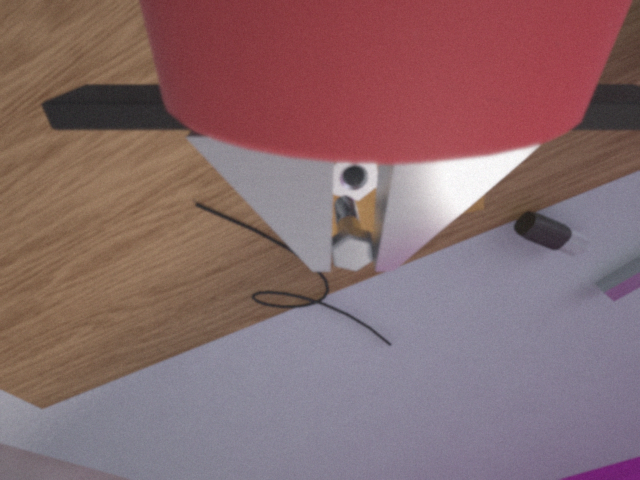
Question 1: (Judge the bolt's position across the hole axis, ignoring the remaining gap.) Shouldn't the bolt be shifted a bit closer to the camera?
Yes
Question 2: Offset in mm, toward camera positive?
-1.1 mm
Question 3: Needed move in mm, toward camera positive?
1.1 mm
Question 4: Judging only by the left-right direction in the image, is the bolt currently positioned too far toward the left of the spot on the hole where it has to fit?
Yes
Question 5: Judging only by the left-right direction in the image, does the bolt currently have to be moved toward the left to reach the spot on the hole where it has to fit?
No
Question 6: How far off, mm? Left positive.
5.3 mm
